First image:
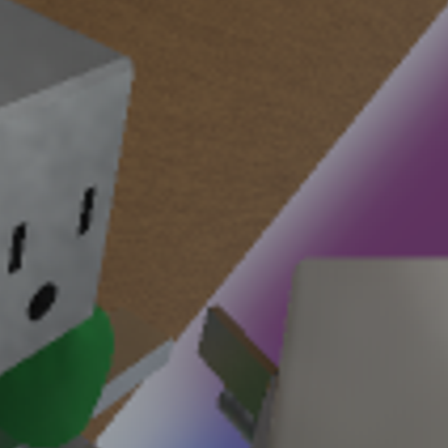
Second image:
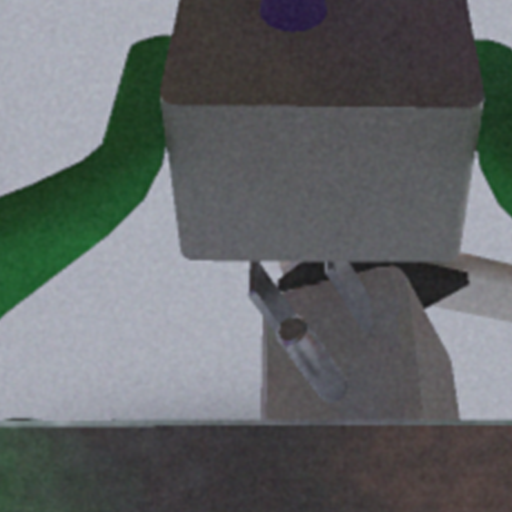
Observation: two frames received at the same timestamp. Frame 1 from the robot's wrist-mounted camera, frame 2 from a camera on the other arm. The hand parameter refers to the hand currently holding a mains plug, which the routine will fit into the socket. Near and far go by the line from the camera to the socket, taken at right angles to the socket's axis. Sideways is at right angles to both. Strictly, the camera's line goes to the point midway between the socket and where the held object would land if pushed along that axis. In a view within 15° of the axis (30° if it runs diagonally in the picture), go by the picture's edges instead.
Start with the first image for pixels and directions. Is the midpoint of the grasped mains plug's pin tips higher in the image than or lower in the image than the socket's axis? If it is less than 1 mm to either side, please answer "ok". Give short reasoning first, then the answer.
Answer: Tip at (242, 352), socket at (47, 263)
Gap along the axis ≈ 29.4 mm
Pushed straight in, it lands at (55, 246)
Its miss has a component of 19.0 px toward the top of the picture
Scale that way ≈ 8.2 px/mm
Offset = 19.0 / 8.2 = 2.3 mm
Final answer: Higher
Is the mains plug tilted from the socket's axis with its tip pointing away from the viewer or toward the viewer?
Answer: Away
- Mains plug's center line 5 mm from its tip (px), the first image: (265, 378)
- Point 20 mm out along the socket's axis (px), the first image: (171, 335)
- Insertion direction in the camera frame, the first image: [-0.85, -0.36, 0.38]
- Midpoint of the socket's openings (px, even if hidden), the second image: (295, 168)
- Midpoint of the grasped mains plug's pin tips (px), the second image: (290, 293)
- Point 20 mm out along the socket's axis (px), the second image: (296, 266)
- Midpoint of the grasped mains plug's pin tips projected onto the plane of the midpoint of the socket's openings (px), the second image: (287, 156)
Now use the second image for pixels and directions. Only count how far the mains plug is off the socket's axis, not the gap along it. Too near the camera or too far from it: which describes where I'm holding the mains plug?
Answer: Too far from it.
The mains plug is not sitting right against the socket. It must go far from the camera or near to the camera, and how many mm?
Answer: Near to the camera, by 2.2 mm.
